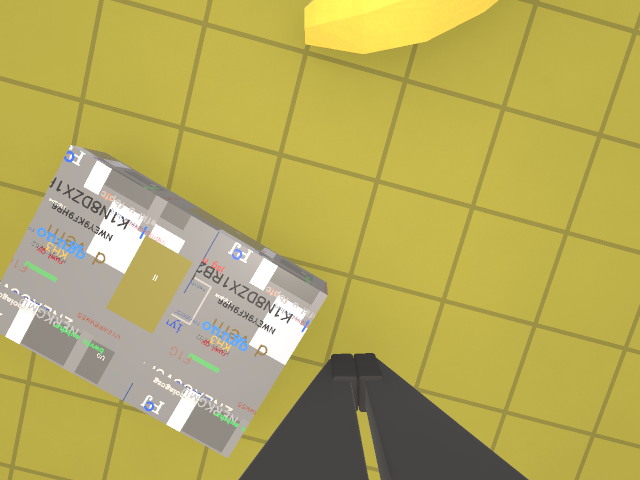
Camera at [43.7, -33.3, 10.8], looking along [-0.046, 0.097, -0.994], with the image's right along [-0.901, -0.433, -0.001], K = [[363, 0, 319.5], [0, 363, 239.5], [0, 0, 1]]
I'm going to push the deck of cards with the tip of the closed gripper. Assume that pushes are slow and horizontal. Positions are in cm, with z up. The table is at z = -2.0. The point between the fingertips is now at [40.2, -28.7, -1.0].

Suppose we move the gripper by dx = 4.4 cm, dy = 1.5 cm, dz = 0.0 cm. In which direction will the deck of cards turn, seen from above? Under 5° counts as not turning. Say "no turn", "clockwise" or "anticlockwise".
clockwise

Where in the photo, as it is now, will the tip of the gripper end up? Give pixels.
[217, 353]

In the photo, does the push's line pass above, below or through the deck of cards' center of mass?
Below it

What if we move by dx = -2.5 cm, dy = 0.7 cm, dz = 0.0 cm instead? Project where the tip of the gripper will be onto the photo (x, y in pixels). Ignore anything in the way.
[409, 414]

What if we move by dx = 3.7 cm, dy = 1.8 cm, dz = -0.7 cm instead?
[236, 358]
